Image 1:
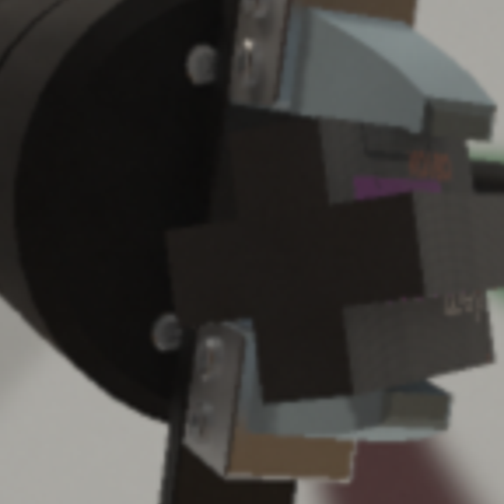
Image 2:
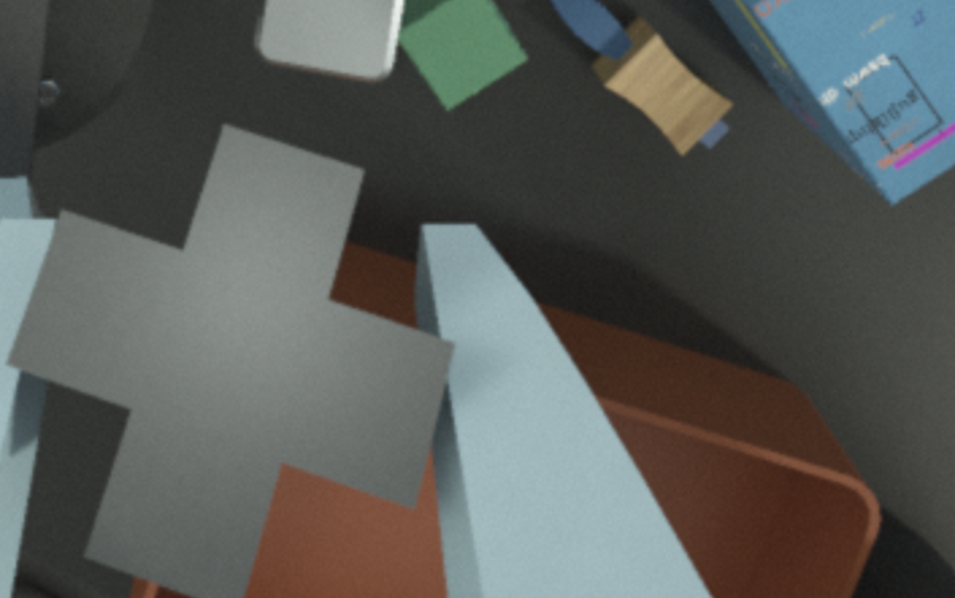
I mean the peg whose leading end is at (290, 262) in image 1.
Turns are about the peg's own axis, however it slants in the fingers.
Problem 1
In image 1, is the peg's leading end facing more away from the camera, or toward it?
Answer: toward

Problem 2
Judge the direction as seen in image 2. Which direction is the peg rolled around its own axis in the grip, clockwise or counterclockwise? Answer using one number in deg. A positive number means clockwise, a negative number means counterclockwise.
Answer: 17

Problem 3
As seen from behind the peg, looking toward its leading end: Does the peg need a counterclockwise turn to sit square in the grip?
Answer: yes

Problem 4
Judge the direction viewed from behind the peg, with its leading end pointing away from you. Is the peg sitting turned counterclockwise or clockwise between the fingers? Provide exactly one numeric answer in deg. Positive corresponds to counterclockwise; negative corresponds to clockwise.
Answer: -17
